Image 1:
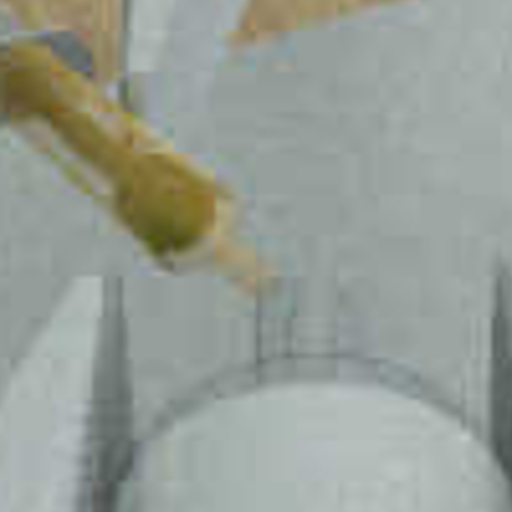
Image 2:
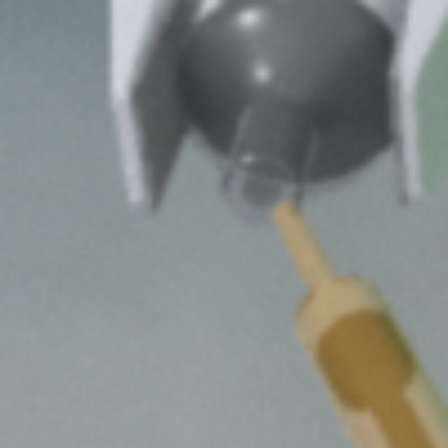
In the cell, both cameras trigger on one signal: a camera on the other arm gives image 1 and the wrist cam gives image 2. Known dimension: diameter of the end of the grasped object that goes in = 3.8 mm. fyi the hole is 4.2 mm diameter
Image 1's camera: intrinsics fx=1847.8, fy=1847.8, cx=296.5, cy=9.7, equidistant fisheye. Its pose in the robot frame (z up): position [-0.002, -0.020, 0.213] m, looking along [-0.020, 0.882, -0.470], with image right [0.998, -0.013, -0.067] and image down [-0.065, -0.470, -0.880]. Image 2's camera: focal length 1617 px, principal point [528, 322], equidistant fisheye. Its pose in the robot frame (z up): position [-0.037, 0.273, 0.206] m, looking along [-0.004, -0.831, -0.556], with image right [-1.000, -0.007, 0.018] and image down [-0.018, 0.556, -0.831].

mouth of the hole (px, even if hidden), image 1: [309, 317]
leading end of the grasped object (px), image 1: [270, 291]
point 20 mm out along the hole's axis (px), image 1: [305, 194]
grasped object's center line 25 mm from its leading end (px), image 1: [165, 204]
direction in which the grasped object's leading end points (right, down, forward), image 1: [0.43, 0.22, -0.87]
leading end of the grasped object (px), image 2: [285, 212]
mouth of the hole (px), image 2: [261, 193]
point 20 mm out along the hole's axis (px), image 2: [234, 288]
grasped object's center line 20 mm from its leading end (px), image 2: [346, 326]
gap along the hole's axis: 4.3 mm
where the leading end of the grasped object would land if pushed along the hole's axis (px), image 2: [290, 193]
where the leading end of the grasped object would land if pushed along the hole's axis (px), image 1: [270, 319]
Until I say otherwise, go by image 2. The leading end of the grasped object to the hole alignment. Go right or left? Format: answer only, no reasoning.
left
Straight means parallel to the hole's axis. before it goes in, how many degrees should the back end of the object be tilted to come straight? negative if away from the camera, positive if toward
+2°
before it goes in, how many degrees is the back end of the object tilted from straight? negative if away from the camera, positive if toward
-2°
